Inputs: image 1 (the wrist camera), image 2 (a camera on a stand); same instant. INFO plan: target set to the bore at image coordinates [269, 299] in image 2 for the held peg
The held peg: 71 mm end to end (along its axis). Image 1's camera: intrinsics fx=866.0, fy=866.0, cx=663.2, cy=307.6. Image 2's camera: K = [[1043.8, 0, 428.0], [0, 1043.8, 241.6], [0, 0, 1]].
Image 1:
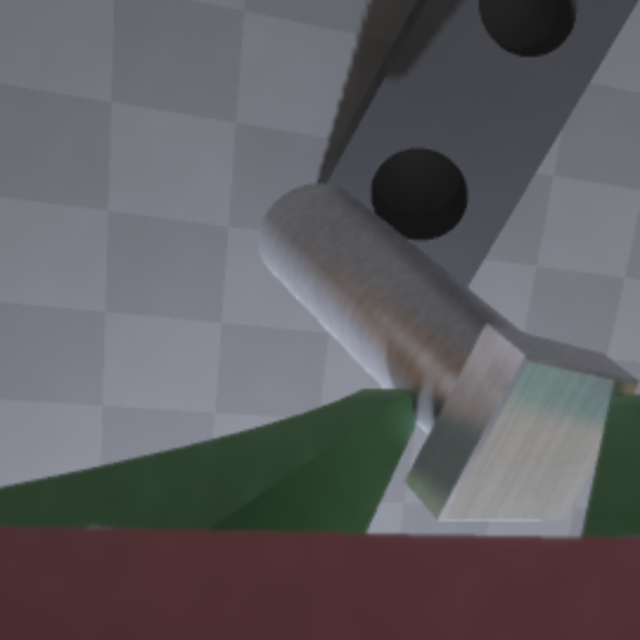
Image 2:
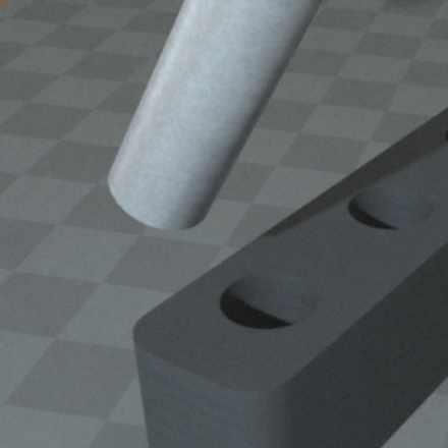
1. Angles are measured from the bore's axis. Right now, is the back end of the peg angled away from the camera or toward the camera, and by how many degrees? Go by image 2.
Toward the camera, 17 degrees
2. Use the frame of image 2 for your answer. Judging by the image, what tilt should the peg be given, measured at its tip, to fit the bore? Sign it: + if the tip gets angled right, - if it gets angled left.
24°
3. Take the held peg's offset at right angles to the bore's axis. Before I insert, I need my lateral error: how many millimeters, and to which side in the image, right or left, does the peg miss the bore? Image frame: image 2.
19.4 mm, left
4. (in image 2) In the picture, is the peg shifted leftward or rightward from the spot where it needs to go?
It's shifted leftward.
